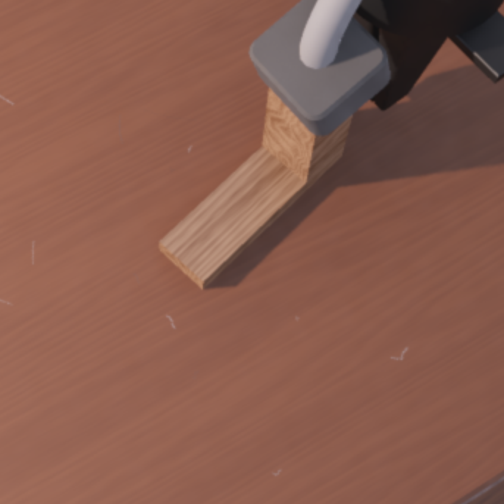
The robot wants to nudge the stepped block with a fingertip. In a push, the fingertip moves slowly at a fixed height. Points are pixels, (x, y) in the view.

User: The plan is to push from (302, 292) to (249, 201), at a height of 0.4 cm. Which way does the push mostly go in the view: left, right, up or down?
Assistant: up

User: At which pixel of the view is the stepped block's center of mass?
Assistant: (286, 148)

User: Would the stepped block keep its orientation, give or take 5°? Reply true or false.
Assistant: false
